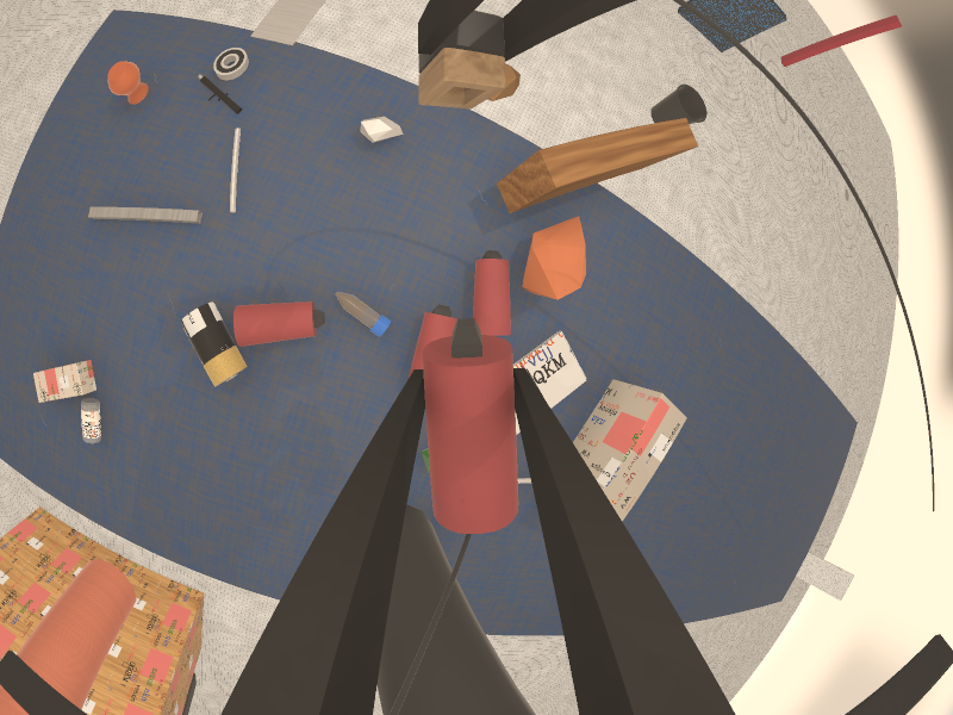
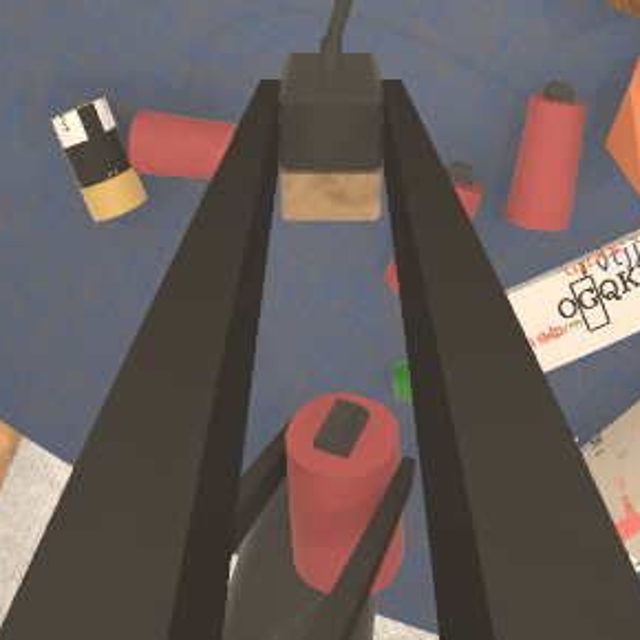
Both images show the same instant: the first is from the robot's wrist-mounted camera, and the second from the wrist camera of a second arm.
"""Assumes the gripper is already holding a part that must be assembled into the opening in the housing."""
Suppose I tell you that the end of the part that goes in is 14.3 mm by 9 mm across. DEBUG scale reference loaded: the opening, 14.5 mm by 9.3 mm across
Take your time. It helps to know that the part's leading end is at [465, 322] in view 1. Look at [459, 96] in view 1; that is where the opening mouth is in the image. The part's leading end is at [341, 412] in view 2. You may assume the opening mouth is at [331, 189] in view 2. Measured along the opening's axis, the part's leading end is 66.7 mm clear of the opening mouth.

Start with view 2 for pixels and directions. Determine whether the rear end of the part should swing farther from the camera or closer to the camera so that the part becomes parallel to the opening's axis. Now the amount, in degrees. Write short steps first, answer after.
Tip at [341, 412]
50 mm back along its center line: [346, 517]
If it were straight, that would be at [339, 522]
The difference has a component of 4.5 px farther from the camera
At about 2.7 px/mm, that's 4.5 / 2.7 = 1.7 mm
Its rear end leans asin(1.7 / 50) = 2° that way, so its tip points closer to the camera
Answer: 2° closer

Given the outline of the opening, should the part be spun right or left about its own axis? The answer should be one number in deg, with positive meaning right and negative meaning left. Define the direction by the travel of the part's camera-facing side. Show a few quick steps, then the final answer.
Across its tip, its midline runs from [331, 409] to [351, 415]
Matched to the opening, that would run from [330, 412] to [351, 412]
So it's rolled about 24° left
Answer: 24

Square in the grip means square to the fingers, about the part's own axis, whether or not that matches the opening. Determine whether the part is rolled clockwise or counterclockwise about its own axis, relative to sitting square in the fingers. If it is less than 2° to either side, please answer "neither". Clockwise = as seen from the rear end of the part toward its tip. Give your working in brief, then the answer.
Across its tip, its midline runs from [331, 409] to [351, 415]
Square in the fingers, that would run from [331, 409] to [351, 415]
So it's rolled about 0°
Answer: neither
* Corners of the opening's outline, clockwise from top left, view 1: [435, 102], [453, 86], [486, 90], [464, 104]
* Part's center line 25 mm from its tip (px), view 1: [469, 396]
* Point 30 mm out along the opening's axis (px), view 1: [461, 198]
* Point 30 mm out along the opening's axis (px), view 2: [331, 311]
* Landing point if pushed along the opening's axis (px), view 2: [343, 179]
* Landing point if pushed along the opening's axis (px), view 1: [462, 101]
